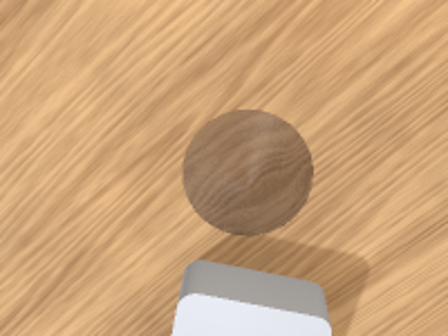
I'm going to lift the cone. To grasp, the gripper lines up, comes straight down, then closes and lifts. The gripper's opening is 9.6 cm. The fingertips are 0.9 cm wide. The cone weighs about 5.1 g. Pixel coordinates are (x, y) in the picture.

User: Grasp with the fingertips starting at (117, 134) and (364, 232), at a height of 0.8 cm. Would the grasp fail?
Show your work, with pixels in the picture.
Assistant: Way in: clear.
The fingers overlap it by 0.5 cm from their tips.
They meet a corner or a slope.
That's too steep for friction to hold.
Answer: Yes.
